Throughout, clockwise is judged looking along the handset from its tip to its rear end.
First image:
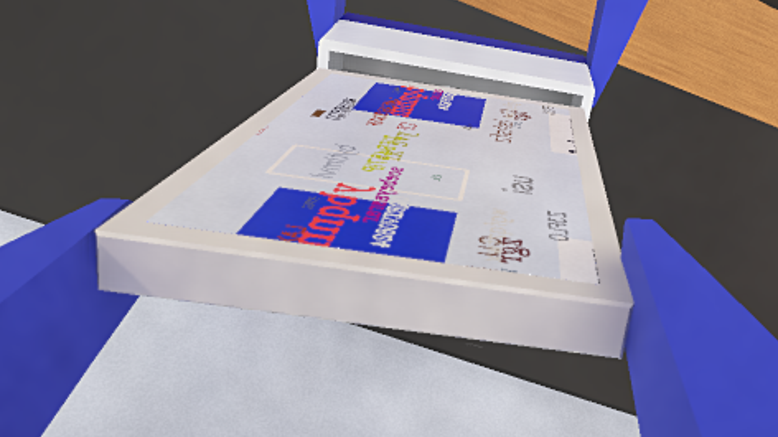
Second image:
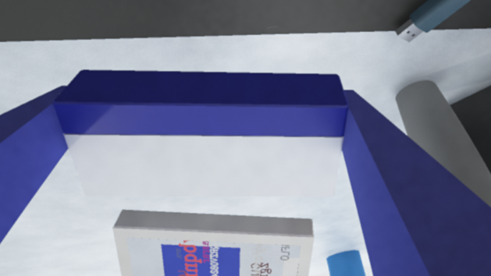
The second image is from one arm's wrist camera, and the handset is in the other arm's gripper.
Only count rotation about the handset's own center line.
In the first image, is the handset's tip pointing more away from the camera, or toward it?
away
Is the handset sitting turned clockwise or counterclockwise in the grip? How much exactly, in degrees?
counterclockwise, 6°
